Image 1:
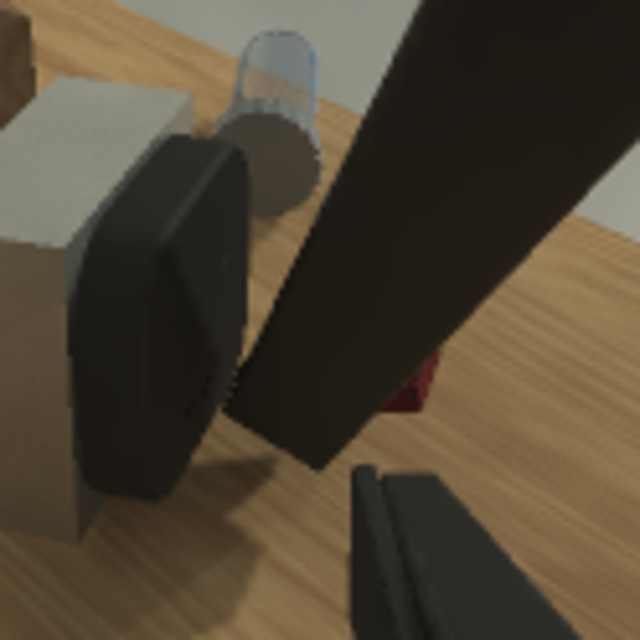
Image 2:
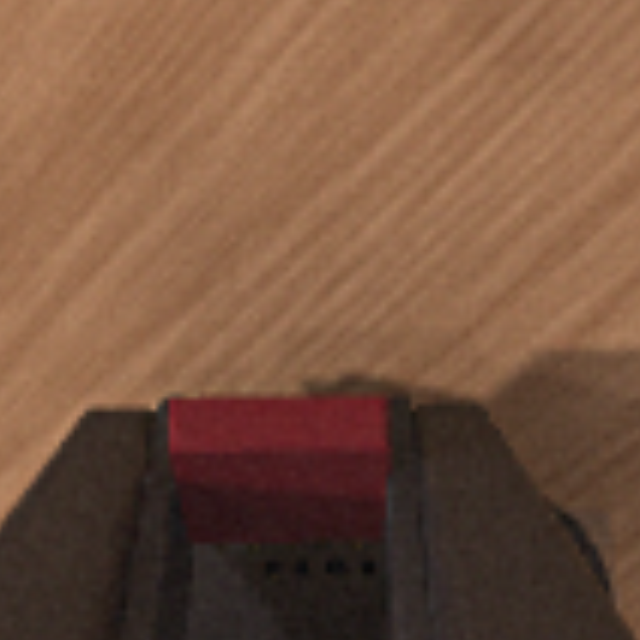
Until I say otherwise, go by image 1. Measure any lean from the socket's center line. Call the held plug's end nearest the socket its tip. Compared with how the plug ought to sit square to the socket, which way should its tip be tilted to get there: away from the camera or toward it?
Toward it

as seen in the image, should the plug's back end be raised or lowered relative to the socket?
it should be lowered.

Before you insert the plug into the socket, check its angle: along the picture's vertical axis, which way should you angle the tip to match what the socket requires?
Up

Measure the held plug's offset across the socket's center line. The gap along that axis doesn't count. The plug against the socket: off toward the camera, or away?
away

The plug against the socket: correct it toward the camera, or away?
toward the camera

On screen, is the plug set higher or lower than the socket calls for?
higher

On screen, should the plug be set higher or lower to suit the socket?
lower

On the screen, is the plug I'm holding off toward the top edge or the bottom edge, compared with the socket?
top
